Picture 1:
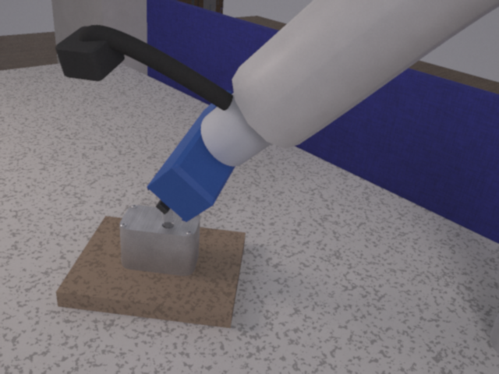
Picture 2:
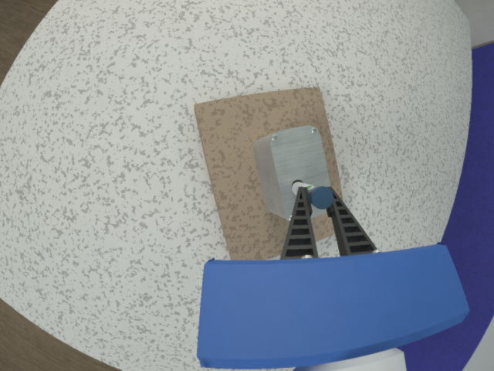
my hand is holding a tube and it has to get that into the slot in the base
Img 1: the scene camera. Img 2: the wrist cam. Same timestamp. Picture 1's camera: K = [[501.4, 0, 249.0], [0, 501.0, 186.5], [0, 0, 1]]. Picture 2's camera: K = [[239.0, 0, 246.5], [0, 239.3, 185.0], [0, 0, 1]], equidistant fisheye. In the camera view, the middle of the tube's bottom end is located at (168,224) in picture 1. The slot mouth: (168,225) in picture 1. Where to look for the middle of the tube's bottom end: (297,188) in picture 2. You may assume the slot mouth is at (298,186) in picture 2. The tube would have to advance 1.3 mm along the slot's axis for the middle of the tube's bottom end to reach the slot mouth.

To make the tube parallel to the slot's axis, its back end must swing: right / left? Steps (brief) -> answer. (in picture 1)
Tip at (168,224)
10 mm back along its center line: (167,217)
If it were straight, that would be at (168,216)
The difference has a component of 1.0 px left
At about 1.0 px/mm, that's 1.0 / 1.0 = 1.0 mm
Its back end leans asin(1.0 / 10) = 6° that way, so its tip points right
Final answer: Right

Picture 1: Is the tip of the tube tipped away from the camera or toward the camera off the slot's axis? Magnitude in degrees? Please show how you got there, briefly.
Tip at (168,224)
10 mm back along its center line: (167,217)
If it were straight, that would be at (168,216)
The difference has a component of 1.2 px toward the camera
At about 0.53 px/mm, that's 1.2 / 0.53 = 2.3 mm
Its back end leans asin(2.3 / 10) = 13° that way, so its tip points away from the camera
Final answer: Away, 13°
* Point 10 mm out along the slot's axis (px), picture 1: (168,216)
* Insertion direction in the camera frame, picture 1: [-0.08, 0.88, 0.48]
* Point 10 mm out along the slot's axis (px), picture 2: (303,187)
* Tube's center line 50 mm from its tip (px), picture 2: (314,194)
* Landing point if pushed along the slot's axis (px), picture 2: (297,188)
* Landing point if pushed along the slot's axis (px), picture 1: (168,225)

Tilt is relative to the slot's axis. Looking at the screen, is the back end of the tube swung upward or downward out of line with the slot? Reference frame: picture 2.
downward

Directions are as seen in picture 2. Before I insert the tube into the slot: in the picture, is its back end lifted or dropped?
Dropped

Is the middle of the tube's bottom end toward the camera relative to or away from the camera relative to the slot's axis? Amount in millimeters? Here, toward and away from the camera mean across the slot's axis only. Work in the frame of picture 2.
Toward, 0.6 mm
